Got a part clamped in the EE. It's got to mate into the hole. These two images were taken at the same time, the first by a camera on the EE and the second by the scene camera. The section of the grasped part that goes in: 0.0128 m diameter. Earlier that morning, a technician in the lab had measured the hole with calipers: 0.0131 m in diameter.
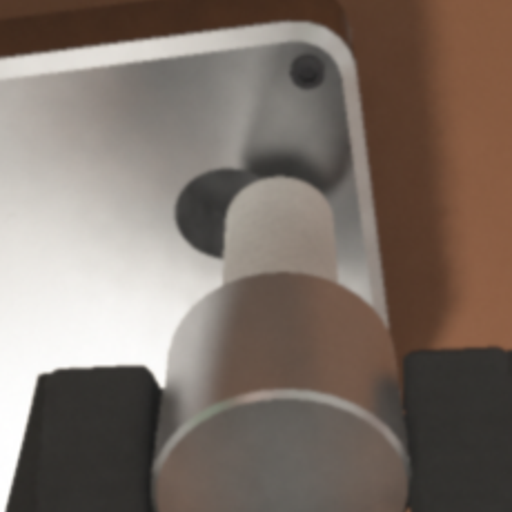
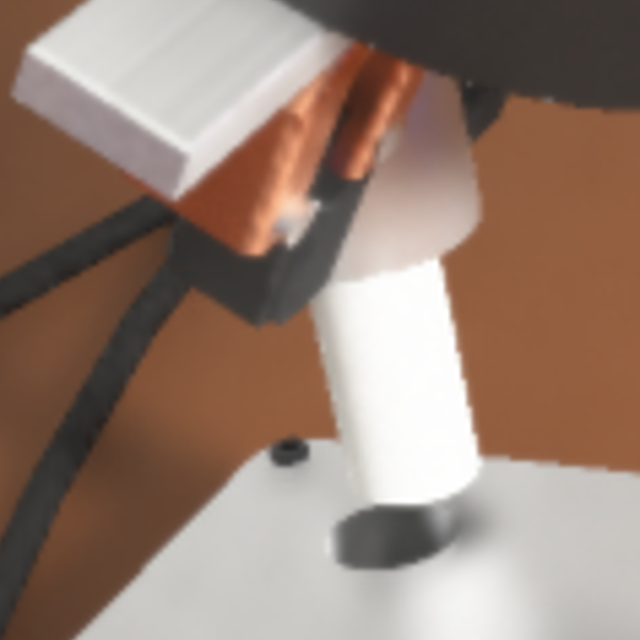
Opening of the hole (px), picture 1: [228, 215]
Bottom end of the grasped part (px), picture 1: [279, 223]
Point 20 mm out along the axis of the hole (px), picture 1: [222, 313]
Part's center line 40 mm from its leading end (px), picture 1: [282, 454]
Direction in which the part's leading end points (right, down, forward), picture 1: [-0.06, -0.50, 0.86]
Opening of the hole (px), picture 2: [391, 535]
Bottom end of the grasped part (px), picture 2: [414, 472]
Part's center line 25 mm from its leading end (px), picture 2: [367, 248]
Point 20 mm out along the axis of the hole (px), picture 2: [356, 357]
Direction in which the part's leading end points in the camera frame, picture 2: [0.08, 0.85, 0.53]
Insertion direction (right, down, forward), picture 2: [0.07, 0.84, 0.54]
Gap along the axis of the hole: 3.5 mm
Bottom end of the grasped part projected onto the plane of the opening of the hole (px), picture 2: [420, 502]
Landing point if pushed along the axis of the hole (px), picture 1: [279, 208]

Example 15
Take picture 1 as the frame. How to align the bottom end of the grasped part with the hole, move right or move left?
Left

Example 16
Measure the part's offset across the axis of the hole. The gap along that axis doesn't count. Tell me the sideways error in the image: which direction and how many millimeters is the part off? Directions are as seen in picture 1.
Right, 6.2 mm

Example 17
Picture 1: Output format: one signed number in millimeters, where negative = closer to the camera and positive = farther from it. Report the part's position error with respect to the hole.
-1.1

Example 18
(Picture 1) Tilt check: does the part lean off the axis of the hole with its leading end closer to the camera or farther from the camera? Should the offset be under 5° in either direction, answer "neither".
neither

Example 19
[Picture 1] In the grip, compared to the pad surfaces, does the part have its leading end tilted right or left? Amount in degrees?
Left, 3°

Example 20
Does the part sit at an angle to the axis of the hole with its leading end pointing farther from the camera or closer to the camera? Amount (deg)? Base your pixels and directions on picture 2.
Closer, 1°

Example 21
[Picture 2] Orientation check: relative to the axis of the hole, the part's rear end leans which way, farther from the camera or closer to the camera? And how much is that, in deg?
Farther, 1°

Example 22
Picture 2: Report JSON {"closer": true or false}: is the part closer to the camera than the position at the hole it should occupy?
{"closer": false}

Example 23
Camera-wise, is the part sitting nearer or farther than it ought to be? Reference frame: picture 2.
farther
